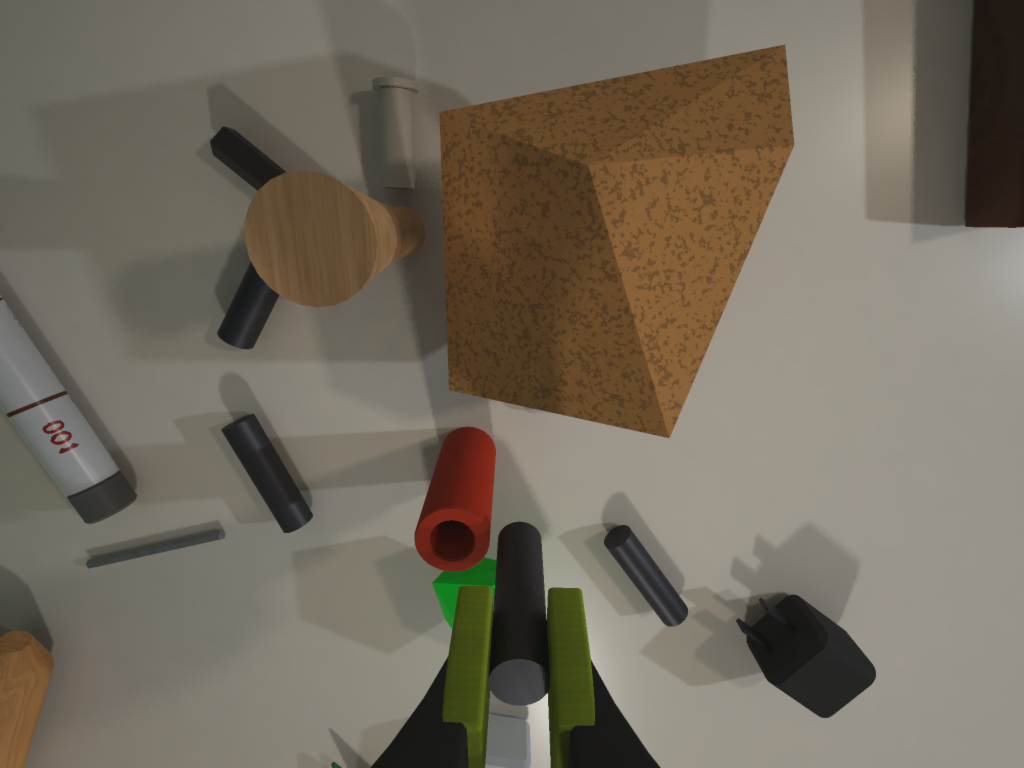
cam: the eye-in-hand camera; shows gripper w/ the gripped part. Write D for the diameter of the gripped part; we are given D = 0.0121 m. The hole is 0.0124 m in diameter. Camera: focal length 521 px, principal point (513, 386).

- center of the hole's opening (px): (451, 540)
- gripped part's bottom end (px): (519, 540)
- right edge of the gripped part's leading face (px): (541, 542)
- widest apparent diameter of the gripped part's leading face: 44 px
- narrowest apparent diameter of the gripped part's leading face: 37 px
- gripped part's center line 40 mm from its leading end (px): (519, 659)
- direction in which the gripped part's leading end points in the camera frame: [0.01, -0.33, 0.94]
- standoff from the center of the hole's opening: 0.4 mm
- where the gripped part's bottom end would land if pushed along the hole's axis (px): (519, 539)
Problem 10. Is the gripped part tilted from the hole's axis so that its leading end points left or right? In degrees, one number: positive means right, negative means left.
1
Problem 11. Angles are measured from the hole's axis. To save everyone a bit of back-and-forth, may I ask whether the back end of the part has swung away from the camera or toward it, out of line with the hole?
Away
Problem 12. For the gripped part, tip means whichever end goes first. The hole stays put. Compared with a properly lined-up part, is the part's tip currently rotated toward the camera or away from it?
The tip is rotated 2° toward the camera.
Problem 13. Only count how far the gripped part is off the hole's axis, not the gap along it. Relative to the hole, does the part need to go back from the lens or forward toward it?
Back from the lens, 2.0 mm.
